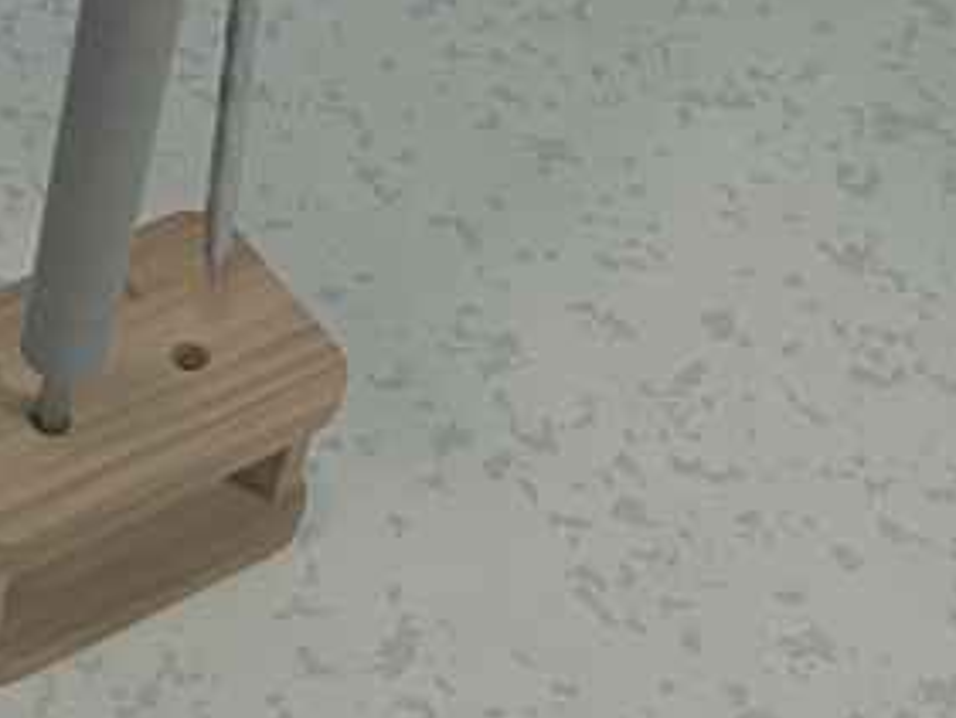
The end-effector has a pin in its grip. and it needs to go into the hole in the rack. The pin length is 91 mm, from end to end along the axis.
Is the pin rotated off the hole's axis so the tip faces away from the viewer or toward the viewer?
Toward
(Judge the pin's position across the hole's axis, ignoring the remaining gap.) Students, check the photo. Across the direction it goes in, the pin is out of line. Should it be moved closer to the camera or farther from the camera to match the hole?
Closer
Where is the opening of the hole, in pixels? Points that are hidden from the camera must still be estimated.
(189, 354)
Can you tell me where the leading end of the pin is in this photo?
(212, 280)
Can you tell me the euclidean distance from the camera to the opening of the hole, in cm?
27.9 cm
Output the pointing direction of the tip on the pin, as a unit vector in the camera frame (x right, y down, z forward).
[-0.02, 0.86, 0.50]
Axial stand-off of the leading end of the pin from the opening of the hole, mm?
8.0 mm
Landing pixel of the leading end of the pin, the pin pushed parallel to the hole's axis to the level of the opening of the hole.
(199, 328)
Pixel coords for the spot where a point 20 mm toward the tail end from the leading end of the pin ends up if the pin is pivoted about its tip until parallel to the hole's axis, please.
(245, 151)
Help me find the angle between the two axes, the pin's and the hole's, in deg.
21
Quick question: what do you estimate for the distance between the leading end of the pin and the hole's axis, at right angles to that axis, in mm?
3.8
